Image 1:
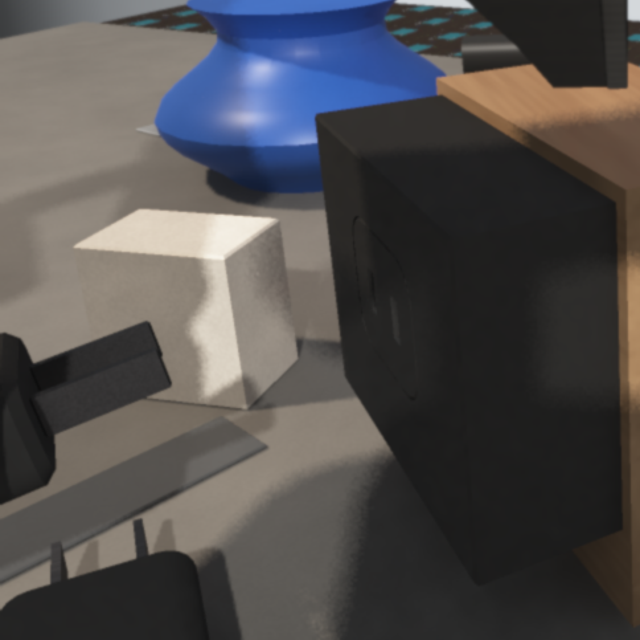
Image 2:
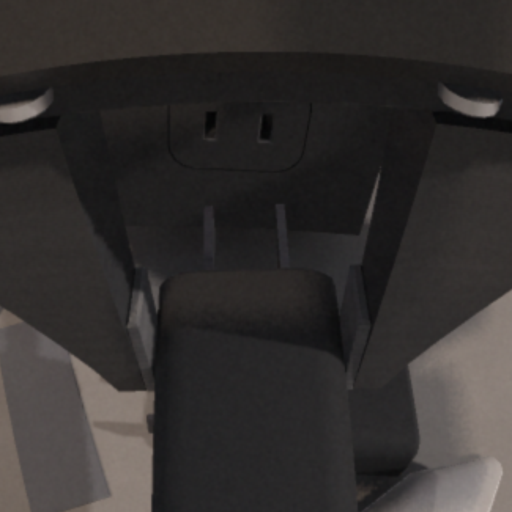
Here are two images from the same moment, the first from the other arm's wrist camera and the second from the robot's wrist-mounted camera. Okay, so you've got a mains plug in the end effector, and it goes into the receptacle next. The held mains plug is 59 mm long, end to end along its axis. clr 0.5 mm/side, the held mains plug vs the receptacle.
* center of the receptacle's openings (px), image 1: (383, 305)
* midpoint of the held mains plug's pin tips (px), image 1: (160, 351)
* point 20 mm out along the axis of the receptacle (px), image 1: (261, 335)
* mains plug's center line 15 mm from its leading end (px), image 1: (55, 393)
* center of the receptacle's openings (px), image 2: (238, 126)
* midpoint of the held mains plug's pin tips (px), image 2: (244, 214)
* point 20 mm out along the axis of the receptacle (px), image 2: (240, 175)
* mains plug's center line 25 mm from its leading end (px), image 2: (248, 331)
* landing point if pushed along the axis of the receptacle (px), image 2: (239, 122)
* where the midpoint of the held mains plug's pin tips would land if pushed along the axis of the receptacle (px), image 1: (382, 298)
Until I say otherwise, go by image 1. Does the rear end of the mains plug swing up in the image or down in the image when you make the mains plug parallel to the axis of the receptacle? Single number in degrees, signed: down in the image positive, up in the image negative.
-9
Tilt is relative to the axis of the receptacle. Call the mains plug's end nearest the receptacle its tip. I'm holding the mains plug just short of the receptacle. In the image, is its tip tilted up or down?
Up
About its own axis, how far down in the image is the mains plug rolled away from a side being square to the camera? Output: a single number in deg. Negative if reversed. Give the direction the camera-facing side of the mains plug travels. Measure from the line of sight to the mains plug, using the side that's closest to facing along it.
20
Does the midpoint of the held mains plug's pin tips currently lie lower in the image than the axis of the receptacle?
no
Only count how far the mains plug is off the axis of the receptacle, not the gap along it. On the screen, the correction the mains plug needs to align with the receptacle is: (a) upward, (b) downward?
(b) downward
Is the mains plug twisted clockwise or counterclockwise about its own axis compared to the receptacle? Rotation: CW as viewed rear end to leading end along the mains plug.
counterclockwise
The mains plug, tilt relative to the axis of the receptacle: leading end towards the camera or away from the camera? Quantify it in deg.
4° towards
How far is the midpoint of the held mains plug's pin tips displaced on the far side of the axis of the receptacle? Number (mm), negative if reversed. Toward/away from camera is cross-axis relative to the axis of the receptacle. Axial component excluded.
-0.7
